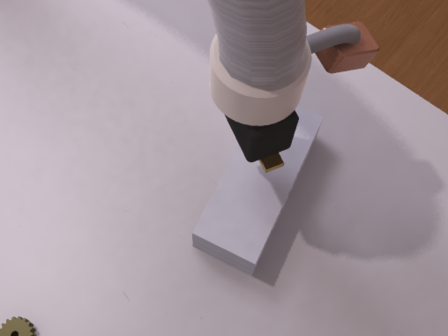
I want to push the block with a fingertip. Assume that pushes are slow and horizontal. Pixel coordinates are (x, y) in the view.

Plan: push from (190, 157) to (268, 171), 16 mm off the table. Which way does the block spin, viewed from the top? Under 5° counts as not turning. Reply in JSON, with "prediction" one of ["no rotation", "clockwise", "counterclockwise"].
{"prediction": "clockwise"}
